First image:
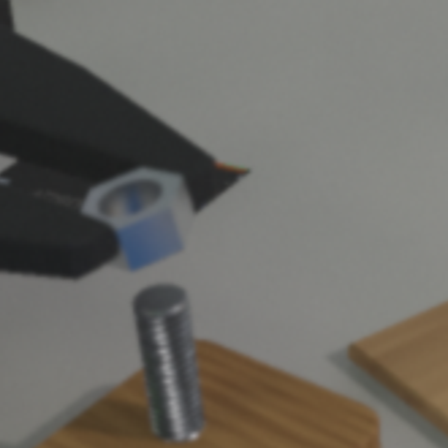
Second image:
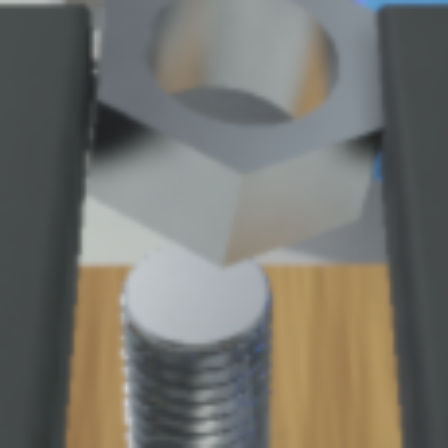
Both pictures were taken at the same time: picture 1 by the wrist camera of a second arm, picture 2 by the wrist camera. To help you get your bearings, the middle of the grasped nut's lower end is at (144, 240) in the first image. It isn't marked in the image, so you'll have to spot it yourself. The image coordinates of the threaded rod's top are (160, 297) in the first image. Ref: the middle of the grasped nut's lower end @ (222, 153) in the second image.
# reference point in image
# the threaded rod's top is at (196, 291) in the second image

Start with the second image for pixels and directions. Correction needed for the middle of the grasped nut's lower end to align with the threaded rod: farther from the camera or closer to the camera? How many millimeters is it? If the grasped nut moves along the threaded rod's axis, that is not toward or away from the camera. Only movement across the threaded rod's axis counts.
0 mm

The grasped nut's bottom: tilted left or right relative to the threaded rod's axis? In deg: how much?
Left, 8°

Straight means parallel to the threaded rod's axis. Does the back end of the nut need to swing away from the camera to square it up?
Yes

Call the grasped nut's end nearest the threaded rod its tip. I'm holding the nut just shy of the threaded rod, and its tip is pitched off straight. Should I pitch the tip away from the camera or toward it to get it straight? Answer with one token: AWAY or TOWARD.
TOWARD

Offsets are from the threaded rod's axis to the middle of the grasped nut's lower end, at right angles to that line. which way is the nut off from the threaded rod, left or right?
right

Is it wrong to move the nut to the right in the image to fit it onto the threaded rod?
Yes
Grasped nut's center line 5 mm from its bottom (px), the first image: (133, 209)
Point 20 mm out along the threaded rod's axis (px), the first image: (142, 166)
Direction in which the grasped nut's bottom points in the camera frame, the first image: [0.20, 0.72, 0.67]
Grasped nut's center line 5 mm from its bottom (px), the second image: (237, 81)
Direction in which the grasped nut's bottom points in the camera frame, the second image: [-0.14, 0.66, 0.74]
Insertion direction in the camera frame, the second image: [0.00, 0.73, 0.68]
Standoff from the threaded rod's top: 10 mm
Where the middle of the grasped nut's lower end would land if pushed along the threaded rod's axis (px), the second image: (223, 291)
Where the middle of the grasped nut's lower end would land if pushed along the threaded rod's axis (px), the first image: (153, 302)
